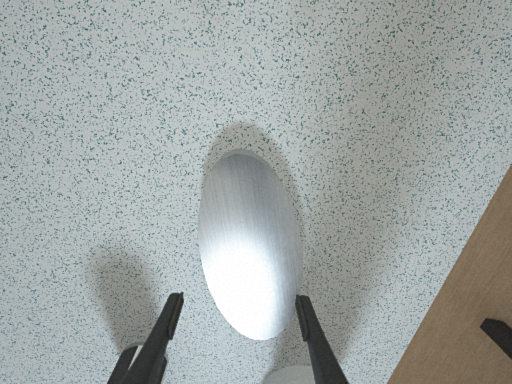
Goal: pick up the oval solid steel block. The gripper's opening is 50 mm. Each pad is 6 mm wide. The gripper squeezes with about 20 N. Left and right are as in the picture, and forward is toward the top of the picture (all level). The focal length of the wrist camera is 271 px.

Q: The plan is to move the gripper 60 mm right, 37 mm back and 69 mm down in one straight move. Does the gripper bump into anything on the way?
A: No

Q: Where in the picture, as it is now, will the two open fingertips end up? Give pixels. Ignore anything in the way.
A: (290, 270) and (357, 272)

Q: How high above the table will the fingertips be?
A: 60 mm
